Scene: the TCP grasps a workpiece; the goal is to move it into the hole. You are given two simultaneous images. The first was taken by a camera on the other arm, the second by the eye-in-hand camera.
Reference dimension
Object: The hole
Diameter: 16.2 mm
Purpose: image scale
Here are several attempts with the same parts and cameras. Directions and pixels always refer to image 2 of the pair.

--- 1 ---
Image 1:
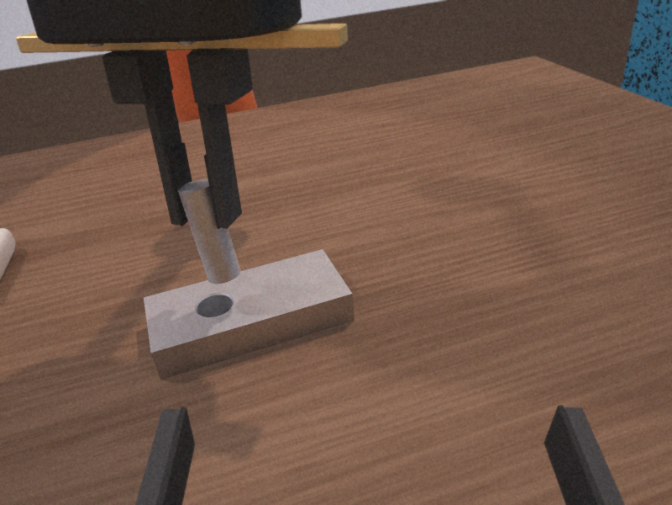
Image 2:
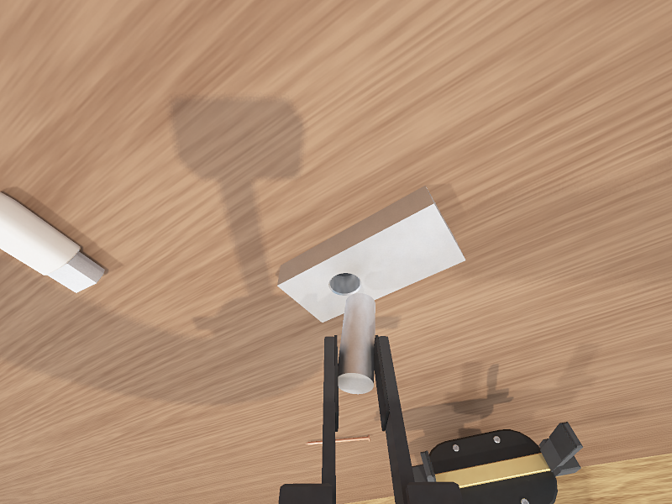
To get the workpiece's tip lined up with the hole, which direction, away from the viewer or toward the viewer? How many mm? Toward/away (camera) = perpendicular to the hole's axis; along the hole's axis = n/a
Away, 2 mm
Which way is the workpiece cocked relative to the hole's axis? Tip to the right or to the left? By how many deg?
Right, 7 degrees
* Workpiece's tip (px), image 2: (360, 303)
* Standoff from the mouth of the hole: 15 mm

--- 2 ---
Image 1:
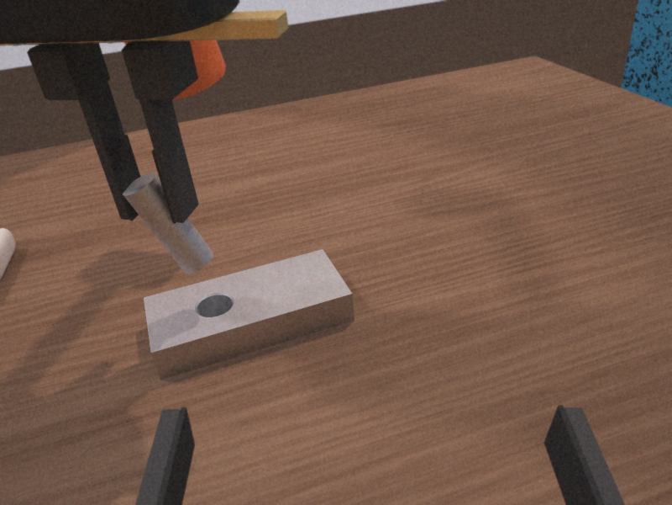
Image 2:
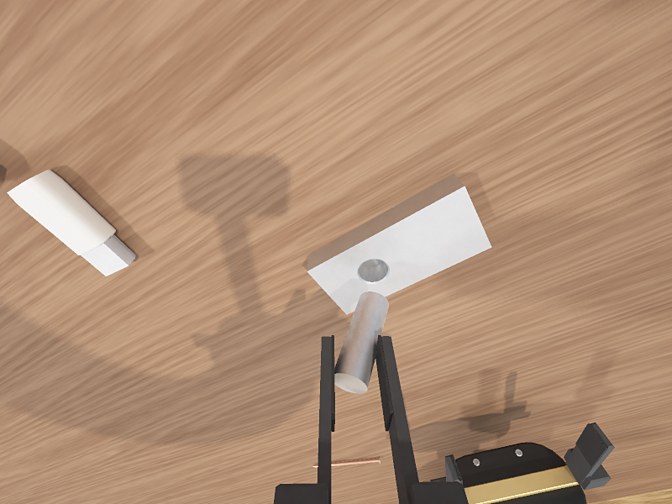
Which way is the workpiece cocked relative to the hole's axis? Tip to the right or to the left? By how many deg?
Right, 20 degrees
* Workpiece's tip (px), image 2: (374, 302)
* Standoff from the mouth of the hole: 23 mm

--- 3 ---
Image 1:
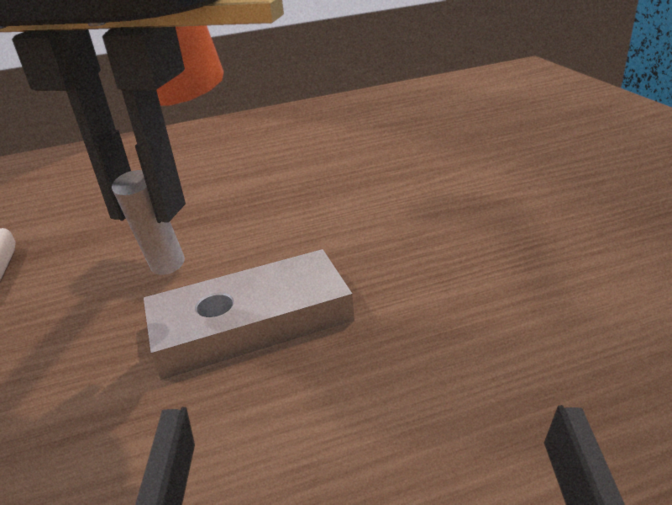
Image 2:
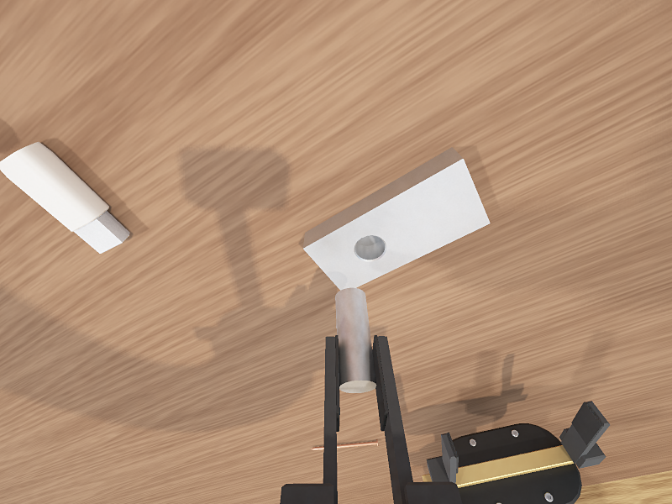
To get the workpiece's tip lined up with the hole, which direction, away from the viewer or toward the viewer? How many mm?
Toward, 6 mm
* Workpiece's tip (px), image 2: (350, 296)
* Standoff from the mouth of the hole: 28 mm
